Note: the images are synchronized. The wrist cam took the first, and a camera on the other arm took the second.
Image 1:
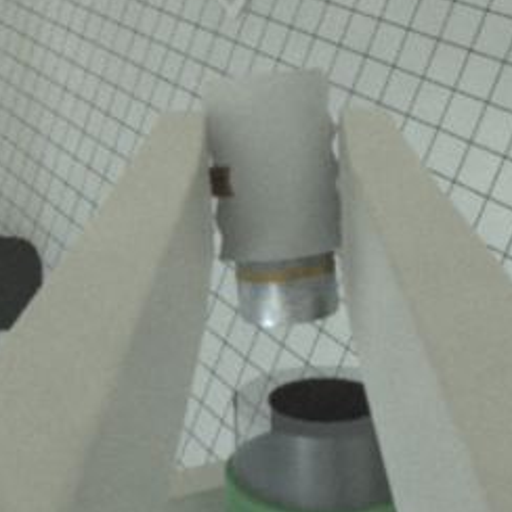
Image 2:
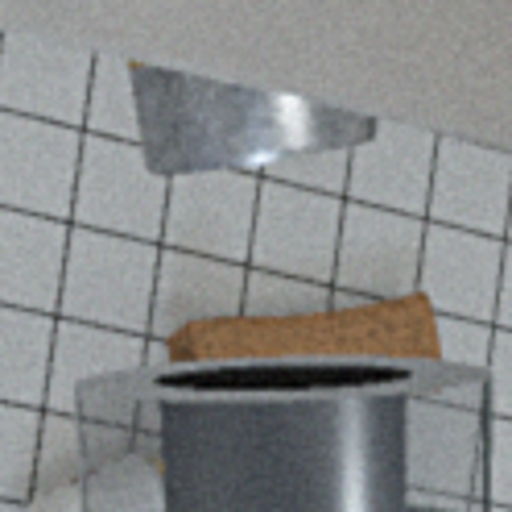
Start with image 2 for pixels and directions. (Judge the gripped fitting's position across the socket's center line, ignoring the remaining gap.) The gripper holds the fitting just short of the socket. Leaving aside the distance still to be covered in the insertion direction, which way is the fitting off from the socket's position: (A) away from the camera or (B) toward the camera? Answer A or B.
B
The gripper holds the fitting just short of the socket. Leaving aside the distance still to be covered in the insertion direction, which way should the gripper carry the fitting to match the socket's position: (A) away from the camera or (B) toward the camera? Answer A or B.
A
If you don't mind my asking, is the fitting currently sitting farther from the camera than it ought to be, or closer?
closer
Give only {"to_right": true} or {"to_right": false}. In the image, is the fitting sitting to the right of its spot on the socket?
{"to_right": false}
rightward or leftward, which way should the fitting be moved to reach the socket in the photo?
rightward
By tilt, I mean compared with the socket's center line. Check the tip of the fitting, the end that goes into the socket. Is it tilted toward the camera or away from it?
Away from it
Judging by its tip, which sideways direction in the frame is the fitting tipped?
Right
